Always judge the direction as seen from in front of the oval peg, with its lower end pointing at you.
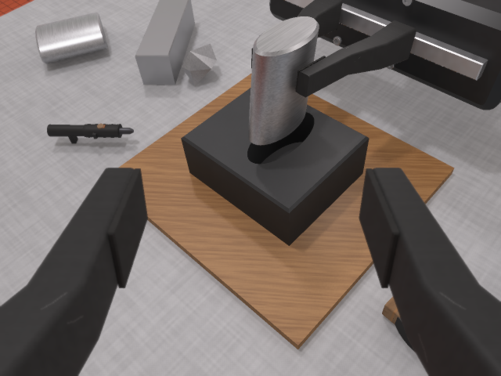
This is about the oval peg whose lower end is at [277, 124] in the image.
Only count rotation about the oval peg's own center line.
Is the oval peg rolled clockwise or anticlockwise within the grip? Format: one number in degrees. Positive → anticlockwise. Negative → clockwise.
-8.9
